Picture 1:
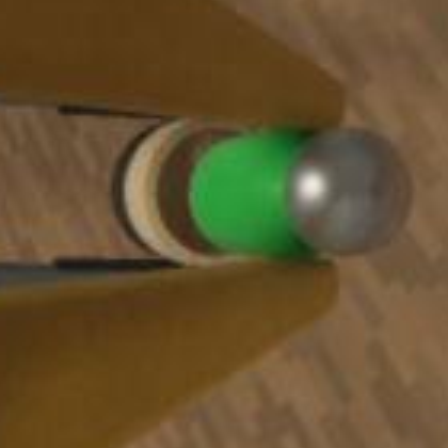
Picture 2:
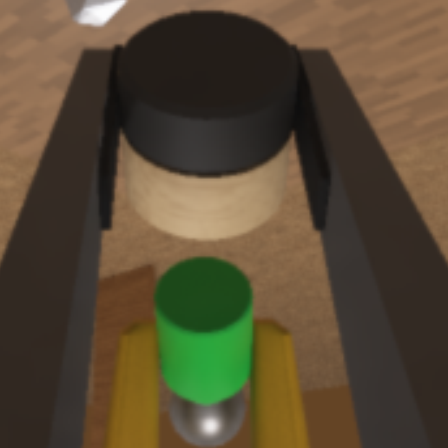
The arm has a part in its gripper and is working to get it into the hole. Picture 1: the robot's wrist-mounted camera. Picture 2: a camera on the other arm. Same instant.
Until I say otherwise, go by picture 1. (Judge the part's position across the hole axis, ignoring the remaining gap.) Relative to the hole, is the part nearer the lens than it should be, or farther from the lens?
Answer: Nearer

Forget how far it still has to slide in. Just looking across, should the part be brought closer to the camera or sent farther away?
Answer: farther away

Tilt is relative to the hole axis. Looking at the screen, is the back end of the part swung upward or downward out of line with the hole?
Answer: upward

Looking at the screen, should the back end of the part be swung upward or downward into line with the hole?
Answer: downward

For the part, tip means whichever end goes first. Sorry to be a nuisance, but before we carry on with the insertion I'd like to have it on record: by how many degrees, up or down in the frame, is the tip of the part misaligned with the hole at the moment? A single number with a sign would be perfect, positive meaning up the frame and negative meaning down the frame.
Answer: -2°
